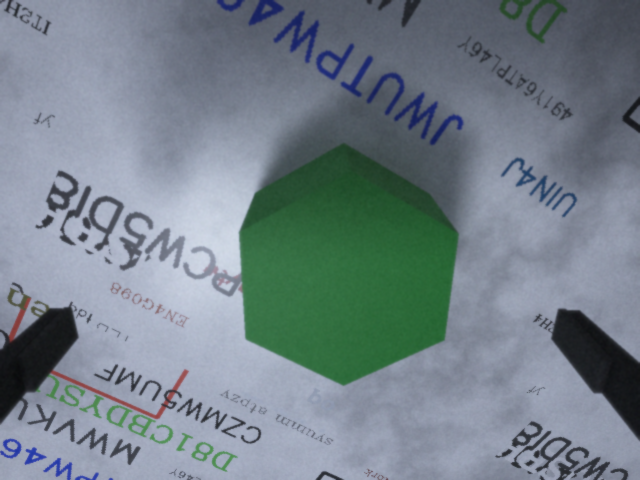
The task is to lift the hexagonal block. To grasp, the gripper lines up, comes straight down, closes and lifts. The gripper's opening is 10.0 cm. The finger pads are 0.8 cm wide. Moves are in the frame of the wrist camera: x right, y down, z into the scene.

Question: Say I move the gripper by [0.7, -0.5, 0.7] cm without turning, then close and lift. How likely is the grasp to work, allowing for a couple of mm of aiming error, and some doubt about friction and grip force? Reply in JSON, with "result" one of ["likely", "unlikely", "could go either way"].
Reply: {"result": "unlikely"}
